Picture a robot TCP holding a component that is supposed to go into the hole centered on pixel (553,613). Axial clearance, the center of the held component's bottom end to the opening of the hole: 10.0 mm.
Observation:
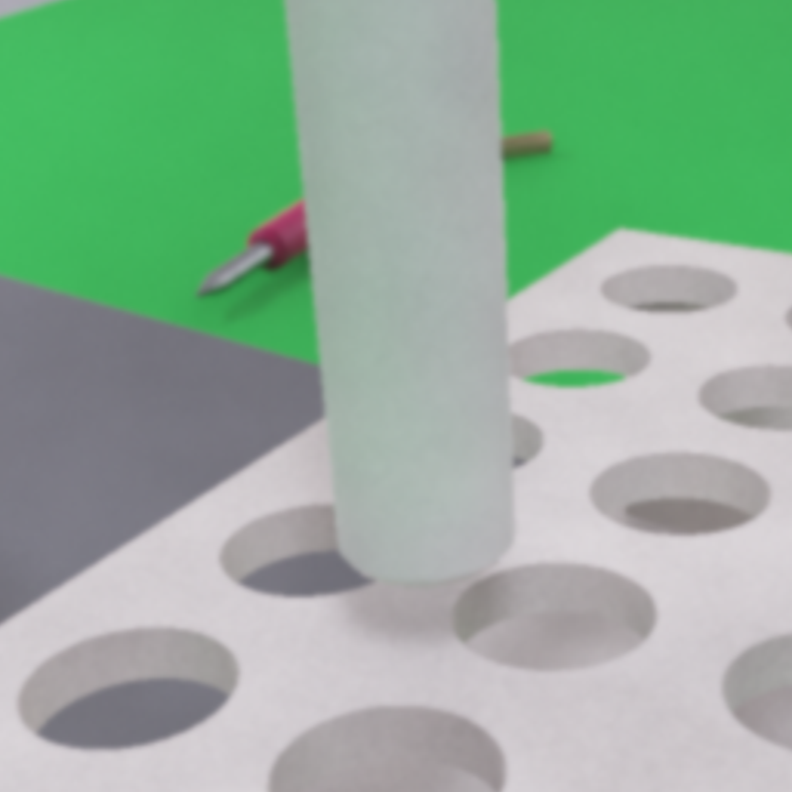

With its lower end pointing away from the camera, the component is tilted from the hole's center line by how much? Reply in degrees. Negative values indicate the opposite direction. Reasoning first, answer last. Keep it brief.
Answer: If it were straight, the component would be seen about 61° from end-on
It's seen about 61° from end-on
Its back end leans 61 - 61 = 0°
Answer: 0

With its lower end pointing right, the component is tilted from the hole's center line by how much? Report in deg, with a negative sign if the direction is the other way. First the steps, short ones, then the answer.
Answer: Lower end at [427, 546]
30 mm back along its center line: [404, 206]
If it were straight, that would be at [404, 206]
The difference has a component of 0.0 px left
At about 13.0 px/mm, that's 0.0 / 13.0 = 0.0 mm
Its back end leans asin(0.0 / 30) = 0° that way
Answer: 0

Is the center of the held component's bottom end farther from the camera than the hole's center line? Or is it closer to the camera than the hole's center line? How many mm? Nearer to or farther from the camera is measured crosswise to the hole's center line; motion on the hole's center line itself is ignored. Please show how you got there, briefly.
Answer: Lower end at [427, 546], hole at [553, 613]
Gap along the axis ≈ 10.0 mm
Pushed straight in, it lands at [434, 644]
Its miss has a component of 25.0 px closer to the camera
Scale that way ≈ 5.95 px/mm
Offset = 25.0 / 5.95 = 4.2 mm
Answer: Closer, 4.2 mm

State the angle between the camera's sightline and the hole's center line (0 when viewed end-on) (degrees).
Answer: 58°

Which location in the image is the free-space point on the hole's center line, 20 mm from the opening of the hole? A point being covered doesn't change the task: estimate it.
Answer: [548, 413]
